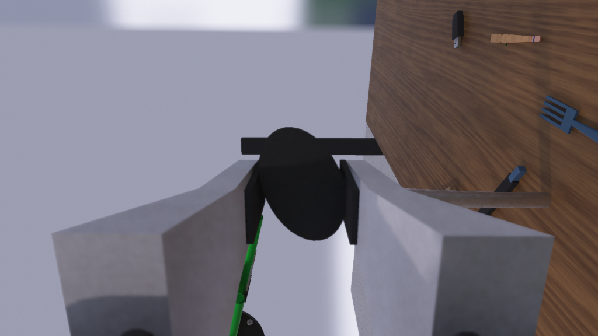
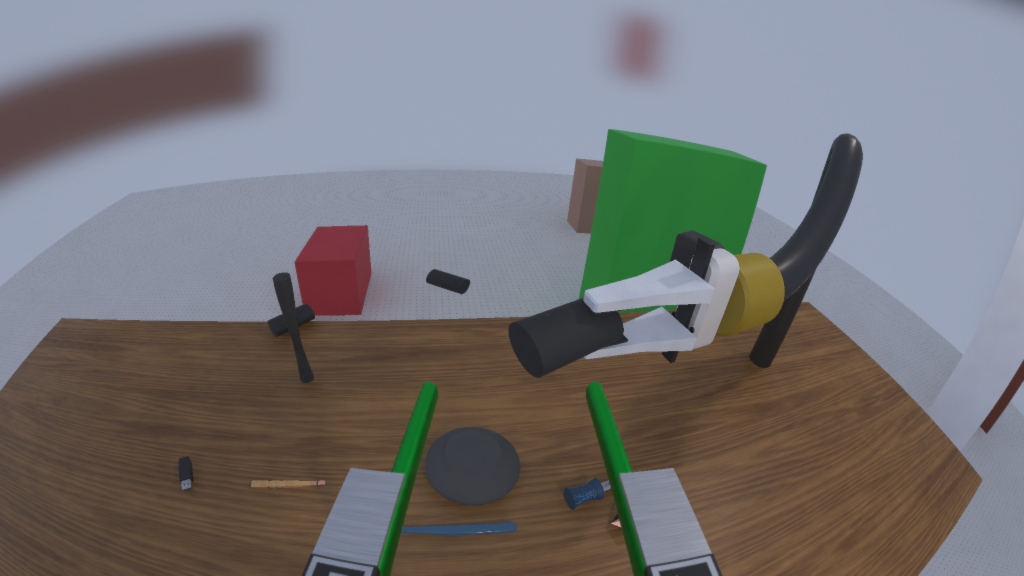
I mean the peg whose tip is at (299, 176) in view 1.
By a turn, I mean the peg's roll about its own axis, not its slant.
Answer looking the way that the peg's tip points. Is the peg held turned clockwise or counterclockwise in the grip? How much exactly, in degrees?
25 degrees counterclockwise
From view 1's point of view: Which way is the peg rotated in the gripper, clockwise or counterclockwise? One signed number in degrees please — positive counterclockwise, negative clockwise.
+25
